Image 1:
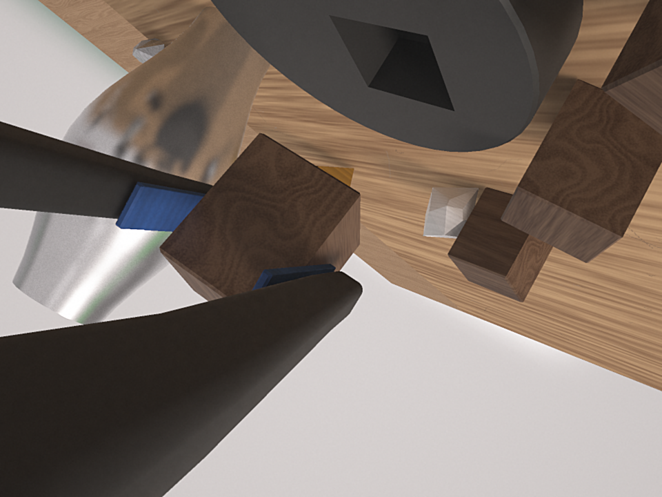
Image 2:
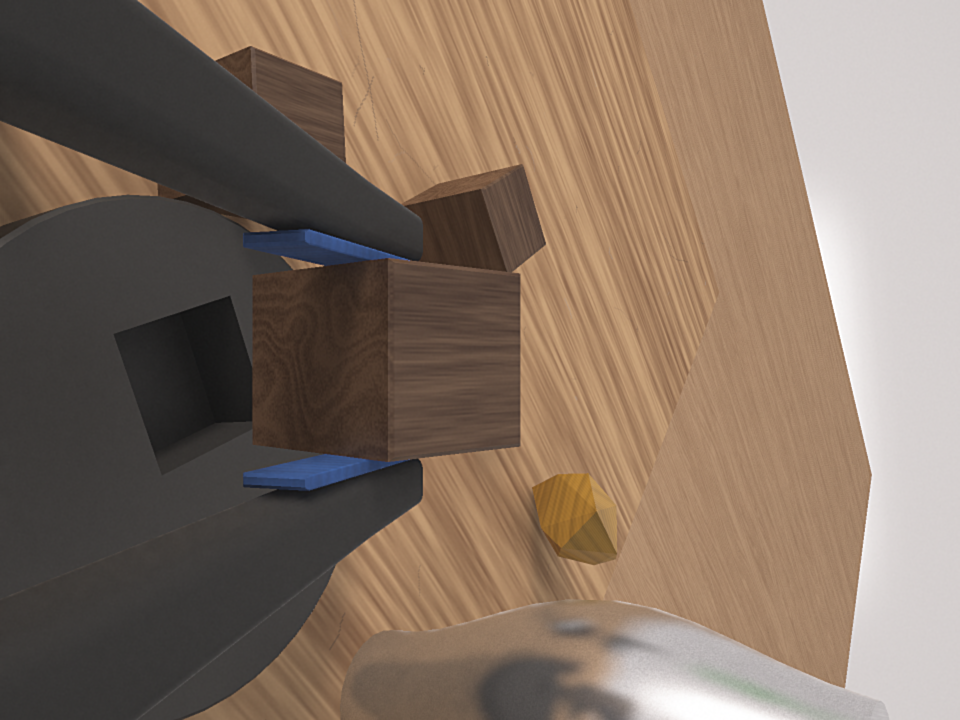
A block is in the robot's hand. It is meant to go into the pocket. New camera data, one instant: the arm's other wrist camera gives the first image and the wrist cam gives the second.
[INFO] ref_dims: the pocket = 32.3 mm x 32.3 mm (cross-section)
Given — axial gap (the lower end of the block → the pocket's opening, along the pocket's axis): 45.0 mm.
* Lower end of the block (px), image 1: (314, 190)
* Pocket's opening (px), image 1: (393, 64)
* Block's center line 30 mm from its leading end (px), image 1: (243, 278)
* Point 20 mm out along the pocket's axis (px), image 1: (358, 121)
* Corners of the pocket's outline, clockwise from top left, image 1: (328, 15), (427, 35), (454, 111), (367, 86)
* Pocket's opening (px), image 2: (197, 381)
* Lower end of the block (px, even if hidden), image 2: (319, 359)
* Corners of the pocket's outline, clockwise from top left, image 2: (113, 333), (230, 295), (268, 420), (161, 475)
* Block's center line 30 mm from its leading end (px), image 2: (426, 359)
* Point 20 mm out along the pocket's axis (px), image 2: (256, 376)
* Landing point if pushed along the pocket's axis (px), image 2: (175, 373)
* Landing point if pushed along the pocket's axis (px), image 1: (398, 55)

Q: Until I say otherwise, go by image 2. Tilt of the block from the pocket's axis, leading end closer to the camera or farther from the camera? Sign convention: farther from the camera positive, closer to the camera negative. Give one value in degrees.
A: 9

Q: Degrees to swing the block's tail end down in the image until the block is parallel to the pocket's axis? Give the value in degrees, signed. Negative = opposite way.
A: -3

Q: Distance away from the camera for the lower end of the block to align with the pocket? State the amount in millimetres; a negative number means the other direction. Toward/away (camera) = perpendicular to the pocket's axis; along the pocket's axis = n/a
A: 5.7

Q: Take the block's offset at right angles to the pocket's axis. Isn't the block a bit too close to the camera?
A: Yes

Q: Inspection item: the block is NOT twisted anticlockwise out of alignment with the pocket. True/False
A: True

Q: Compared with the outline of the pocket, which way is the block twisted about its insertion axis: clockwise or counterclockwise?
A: It's twisted clockwise.
